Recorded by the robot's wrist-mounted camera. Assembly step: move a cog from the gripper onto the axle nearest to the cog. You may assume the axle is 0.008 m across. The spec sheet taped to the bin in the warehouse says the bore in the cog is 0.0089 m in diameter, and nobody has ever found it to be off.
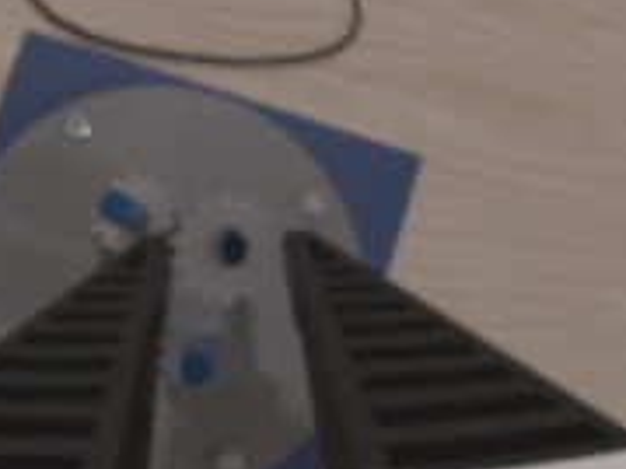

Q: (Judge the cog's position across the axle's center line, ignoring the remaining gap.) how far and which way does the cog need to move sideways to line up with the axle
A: 2 mm right
